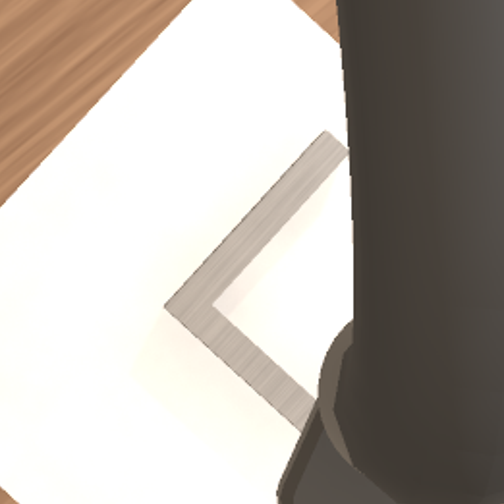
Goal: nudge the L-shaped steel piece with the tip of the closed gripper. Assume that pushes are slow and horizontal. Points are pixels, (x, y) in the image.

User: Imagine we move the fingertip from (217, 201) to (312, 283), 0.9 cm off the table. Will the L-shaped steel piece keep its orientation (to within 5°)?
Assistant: No
